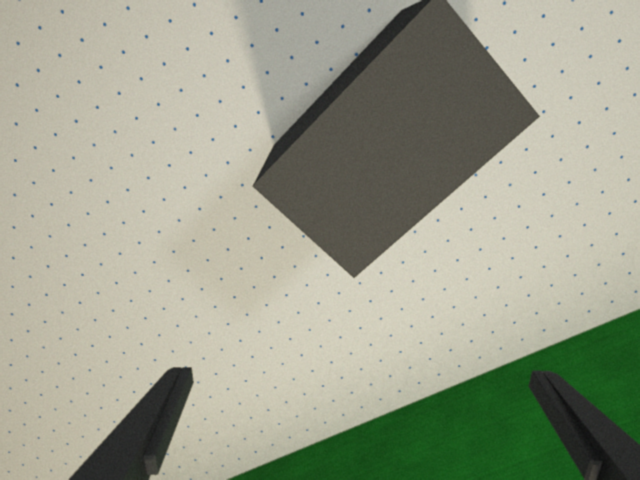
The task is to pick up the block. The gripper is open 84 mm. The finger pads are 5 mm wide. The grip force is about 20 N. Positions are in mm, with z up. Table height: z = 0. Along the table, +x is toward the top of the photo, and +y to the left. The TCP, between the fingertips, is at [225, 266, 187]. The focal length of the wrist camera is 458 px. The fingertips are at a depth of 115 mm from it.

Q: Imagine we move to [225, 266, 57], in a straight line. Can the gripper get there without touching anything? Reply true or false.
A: true

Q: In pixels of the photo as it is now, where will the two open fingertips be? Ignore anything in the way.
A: [260, 206] and [424, 208]
